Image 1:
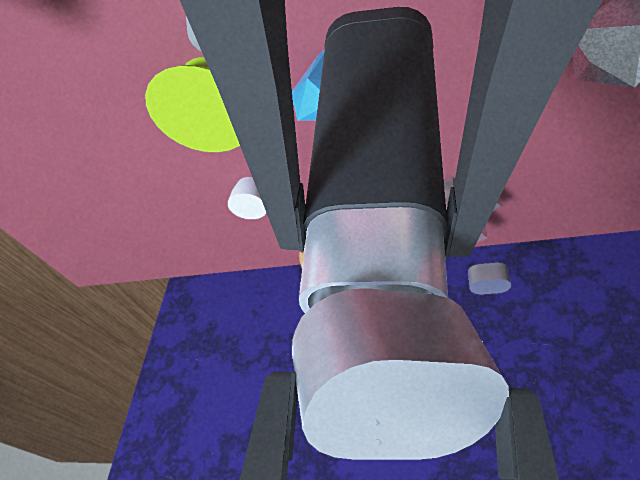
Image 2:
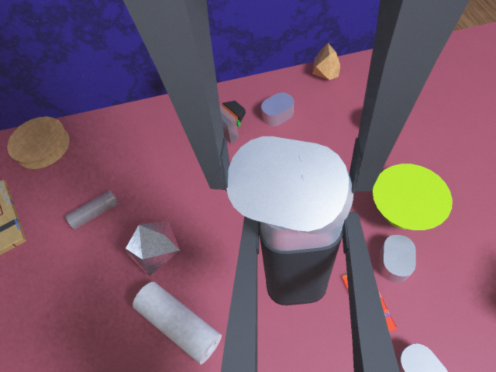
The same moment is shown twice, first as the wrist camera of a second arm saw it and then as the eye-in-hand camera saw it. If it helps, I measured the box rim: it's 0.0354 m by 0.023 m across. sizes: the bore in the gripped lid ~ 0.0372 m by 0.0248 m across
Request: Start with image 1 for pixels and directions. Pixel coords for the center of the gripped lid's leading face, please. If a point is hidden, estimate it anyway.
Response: (381, 339)

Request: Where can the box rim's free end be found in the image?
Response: (372, 306)

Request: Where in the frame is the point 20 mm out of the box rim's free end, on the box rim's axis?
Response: (370, 388)

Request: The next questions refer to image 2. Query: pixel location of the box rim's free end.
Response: (302, 202)

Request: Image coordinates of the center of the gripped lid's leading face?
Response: (297, 191)

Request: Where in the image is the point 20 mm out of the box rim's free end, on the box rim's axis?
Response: (304, 174)

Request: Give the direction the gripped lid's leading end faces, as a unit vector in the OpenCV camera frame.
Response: [0.33, 0.17, 0.93]

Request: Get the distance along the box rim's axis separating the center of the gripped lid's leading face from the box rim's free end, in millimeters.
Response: 8.6

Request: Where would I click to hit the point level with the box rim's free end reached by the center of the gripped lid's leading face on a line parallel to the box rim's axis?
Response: (296, 202)

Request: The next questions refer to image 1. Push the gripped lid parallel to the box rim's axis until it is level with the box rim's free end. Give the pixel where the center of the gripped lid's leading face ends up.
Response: (382, 306)

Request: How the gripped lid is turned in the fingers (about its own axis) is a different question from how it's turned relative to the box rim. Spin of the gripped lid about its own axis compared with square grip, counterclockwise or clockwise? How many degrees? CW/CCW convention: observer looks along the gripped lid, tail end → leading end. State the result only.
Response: 13° clockwise

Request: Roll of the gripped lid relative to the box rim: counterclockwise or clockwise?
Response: clockwise

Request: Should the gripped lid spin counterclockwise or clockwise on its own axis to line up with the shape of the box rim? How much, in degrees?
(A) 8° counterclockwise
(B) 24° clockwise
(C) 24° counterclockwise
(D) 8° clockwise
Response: C

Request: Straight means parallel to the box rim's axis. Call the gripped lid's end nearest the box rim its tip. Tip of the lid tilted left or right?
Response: Left

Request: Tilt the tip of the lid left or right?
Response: Right

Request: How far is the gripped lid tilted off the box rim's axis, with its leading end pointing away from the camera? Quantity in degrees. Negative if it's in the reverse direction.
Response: +21
